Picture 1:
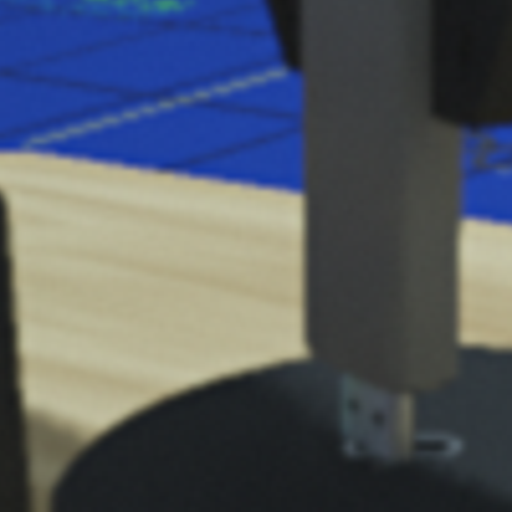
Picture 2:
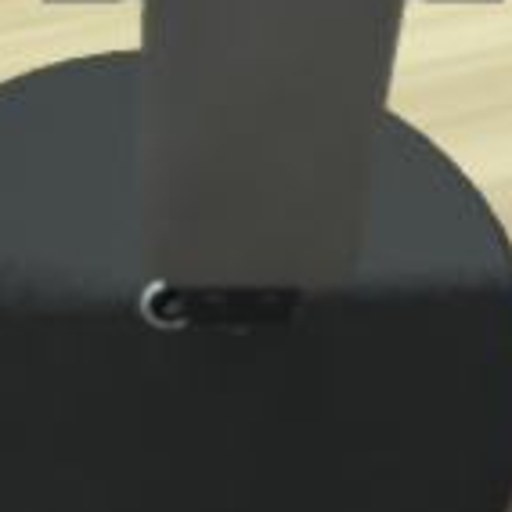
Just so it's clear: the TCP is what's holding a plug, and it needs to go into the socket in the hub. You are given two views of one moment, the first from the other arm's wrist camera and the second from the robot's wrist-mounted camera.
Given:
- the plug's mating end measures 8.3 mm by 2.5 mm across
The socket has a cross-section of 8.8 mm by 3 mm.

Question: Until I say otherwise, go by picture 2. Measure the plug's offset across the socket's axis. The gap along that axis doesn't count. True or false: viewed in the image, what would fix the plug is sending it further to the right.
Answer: False

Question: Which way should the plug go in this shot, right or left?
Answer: It should go left.

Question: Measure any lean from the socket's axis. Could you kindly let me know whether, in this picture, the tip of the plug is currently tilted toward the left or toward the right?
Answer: The tip is tilted toward the left.

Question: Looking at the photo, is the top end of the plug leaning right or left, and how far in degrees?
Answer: Right, 3°

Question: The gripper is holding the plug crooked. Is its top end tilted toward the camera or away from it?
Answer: away

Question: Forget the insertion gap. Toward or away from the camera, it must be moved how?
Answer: Away from the camera

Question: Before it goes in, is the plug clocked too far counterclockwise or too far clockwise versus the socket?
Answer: clockwise

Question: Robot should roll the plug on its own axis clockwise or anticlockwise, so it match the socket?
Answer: anticlockwise
